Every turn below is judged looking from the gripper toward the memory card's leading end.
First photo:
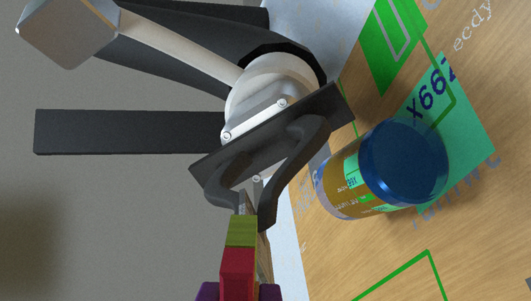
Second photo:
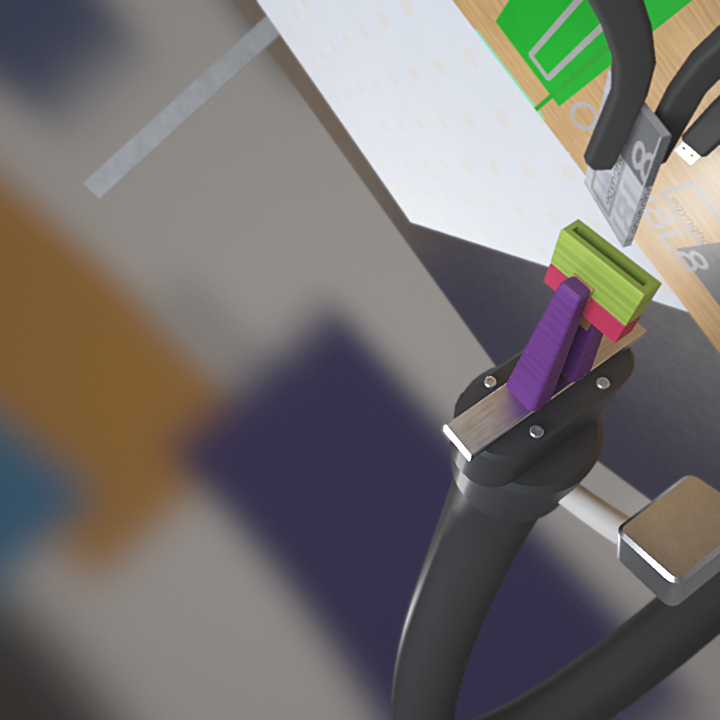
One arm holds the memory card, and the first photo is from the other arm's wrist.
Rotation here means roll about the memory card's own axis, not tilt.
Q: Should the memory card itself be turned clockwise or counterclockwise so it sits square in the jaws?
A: clockwise
